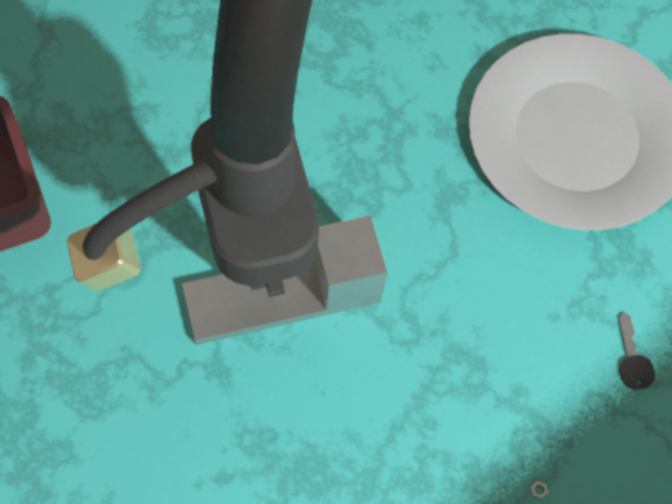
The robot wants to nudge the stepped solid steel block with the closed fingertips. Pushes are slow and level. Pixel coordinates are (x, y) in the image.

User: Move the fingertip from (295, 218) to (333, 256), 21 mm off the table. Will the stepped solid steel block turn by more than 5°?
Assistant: Yes
